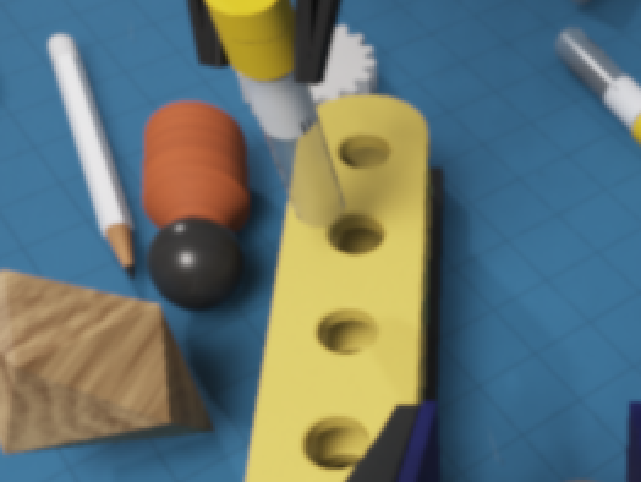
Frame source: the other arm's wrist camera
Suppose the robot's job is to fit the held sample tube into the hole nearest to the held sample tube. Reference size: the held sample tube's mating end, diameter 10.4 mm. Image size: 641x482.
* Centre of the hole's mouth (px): (356, 233)
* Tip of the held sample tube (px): (320, 208)
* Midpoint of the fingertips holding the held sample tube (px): (261, 73)
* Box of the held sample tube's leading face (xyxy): [298, 190, 342, 227]
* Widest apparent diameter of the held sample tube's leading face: 45 px
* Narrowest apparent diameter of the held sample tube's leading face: 37 px
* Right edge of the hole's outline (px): (384, 229)
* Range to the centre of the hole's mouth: 22.1 cm
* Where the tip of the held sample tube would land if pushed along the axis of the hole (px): (328, 251)
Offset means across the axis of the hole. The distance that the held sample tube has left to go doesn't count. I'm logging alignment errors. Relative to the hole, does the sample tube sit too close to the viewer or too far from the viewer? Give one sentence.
It sits too close to the viewer.
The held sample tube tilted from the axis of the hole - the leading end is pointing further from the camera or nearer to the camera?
Further
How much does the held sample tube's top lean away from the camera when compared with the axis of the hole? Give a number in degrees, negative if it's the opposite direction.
-10
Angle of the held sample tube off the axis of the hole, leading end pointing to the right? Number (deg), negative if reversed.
5
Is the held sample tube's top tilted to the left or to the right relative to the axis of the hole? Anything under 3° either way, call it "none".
Left
